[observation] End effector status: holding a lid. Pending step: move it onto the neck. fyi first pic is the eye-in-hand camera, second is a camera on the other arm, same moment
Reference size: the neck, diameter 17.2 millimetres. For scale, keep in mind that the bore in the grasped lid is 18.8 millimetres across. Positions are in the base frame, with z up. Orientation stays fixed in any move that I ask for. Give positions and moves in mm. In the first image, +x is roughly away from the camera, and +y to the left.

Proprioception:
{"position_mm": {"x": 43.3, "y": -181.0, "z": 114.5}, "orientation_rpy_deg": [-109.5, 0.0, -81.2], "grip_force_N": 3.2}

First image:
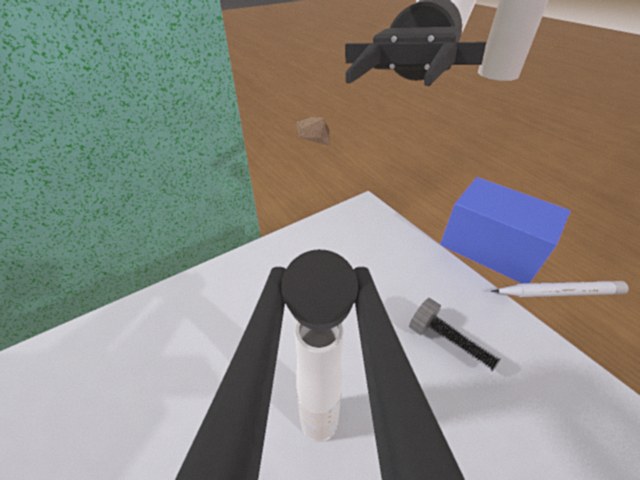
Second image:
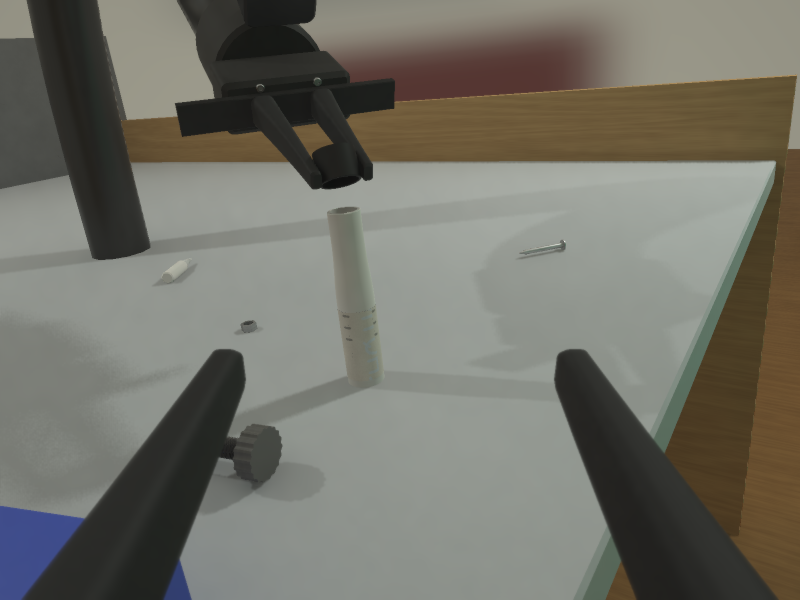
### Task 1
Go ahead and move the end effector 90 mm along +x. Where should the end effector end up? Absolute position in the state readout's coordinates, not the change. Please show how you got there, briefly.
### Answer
Now at {"x": 43.3, "y": -181.0, "z": 114.5}
Move by {"x": 90.0, "y": 0.0, "z": 0.0}
x: 43.3 + 90.0 = 133.3
y: -181.0 + 0.0 = -181.0
z: 114.5 + 0.0 = 114.5
Answer: {"x": 133.3, "y": -181.0, "z": 114.5}
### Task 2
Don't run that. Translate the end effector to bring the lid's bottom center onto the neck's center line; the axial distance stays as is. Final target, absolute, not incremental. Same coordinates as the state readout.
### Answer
{"x": 40.0, "y": -181.1, "z": 114.5}
